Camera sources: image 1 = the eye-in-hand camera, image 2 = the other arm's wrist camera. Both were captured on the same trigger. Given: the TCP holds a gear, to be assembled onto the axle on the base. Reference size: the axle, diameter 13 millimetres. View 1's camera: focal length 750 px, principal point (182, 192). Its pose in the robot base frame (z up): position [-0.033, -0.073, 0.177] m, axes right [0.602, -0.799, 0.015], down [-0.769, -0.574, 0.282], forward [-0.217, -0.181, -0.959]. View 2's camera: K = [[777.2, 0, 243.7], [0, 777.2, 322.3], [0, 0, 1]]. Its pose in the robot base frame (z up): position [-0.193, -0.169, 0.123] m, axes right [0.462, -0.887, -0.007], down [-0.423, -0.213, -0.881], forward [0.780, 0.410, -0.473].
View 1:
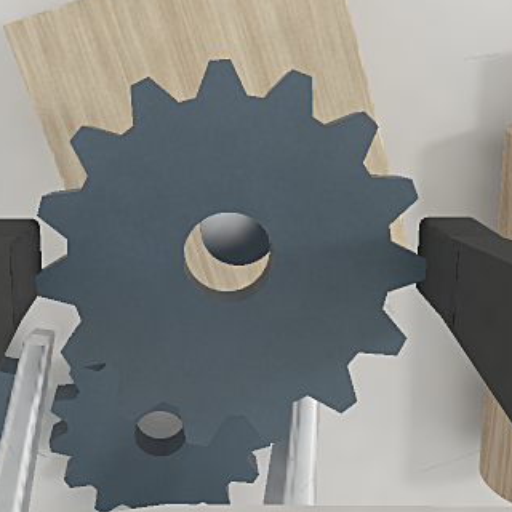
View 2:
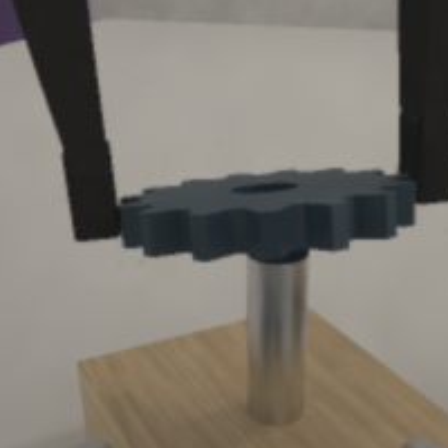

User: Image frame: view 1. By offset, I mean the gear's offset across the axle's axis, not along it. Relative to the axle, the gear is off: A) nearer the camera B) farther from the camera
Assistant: B
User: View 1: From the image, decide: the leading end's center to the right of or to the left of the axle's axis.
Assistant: Left
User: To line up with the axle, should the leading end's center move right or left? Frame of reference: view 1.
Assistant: Right
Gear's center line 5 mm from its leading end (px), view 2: (265, 202)
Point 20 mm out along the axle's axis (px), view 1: (252, 276)
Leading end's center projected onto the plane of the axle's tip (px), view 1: (224, 236)
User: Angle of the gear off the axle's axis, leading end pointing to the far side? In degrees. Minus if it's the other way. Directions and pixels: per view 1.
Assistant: 12
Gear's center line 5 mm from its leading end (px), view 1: (227, 254)
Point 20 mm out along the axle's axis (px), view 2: (279, 156)
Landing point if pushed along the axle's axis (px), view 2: (267, 255)
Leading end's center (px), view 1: (226, 249)
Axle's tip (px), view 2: (277, 252)
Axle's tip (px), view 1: (239, 229)
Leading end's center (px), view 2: (267, 227)
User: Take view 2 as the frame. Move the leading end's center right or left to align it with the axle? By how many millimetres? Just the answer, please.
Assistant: 2.2 mm right
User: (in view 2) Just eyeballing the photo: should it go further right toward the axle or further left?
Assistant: It should go further right.
